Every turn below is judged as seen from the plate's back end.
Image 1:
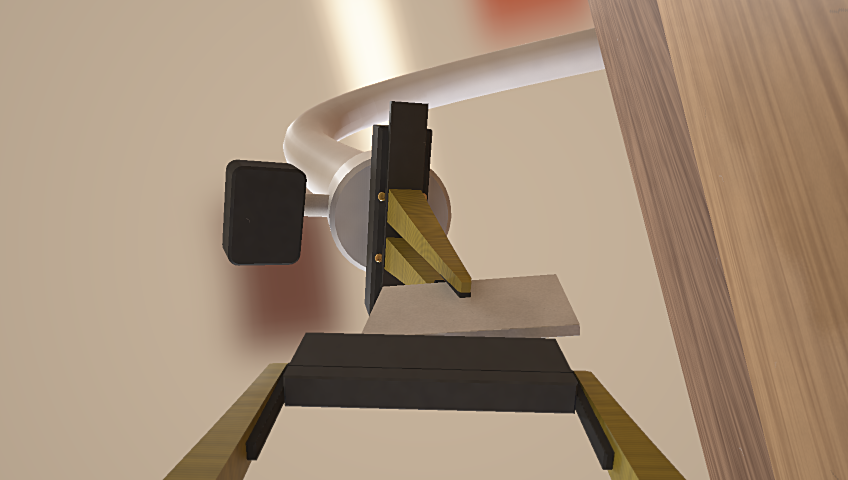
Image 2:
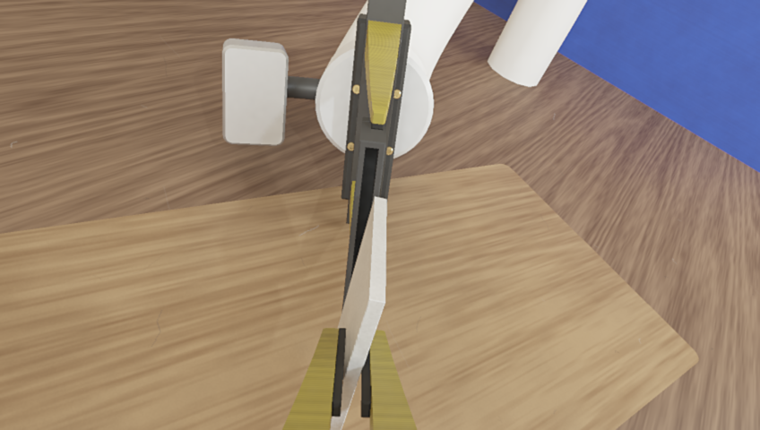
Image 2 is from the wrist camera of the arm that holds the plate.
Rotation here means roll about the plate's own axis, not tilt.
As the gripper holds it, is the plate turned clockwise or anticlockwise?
Clockwise
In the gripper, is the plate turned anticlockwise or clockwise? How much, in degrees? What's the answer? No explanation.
Clockwise, 10 deg
